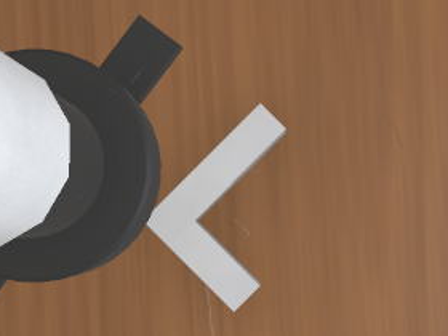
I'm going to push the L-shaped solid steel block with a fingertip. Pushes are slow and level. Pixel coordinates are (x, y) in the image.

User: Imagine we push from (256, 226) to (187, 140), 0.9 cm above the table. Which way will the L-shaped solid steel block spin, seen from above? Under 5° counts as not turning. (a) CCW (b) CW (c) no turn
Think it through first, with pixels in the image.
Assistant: In the image, it goes mostly up.
The center of mass is at (215, 207).
The push's line passes right of the center of mass.
Pushing up, right of the center of mass, turns it counterclockwise.
Answer: a
